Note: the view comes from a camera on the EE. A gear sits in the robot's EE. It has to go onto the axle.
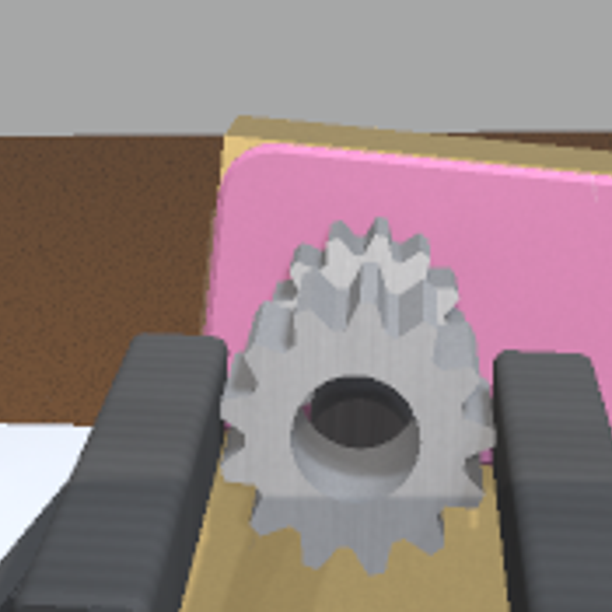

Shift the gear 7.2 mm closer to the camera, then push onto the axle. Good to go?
Not yet. That move goes the wrong way. Tilt the gear's back end 7° closer to the camera, pivoting on its leading end. Move the gear 7.2 mm farther from the camera. Then slide it straight on.

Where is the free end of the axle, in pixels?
(358, 456)

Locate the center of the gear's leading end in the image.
(359, 389)

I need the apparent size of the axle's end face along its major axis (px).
114

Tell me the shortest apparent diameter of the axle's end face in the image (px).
109

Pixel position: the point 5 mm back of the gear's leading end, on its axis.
(357, 415)

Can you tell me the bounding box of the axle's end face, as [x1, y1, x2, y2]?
[303, 399, 413, 513]

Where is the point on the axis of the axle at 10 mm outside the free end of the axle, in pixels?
(355, 503)

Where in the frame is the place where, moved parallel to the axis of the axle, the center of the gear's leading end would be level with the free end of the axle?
(359, 379)

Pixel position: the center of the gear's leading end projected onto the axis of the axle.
(358, 467)

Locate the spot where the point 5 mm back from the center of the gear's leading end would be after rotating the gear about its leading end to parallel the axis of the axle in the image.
(357, 409)
